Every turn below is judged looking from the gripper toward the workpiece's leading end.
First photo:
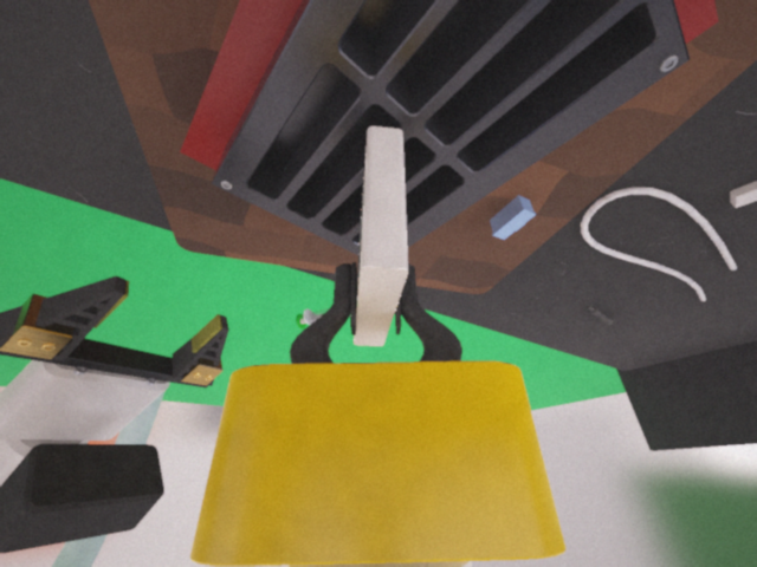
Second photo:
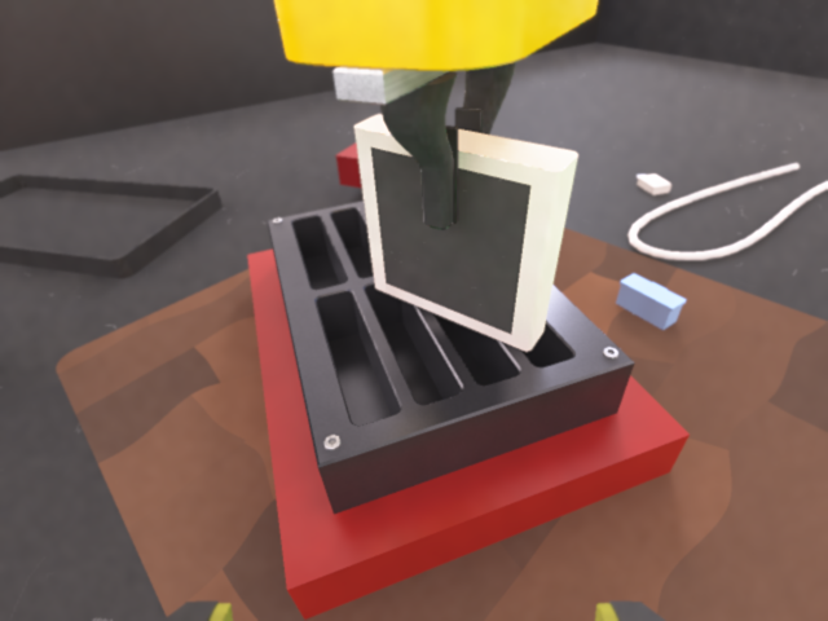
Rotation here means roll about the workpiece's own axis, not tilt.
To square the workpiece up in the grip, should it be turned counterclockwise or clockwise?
counterclockwise
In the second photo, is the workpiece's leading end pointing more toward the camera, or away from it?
away
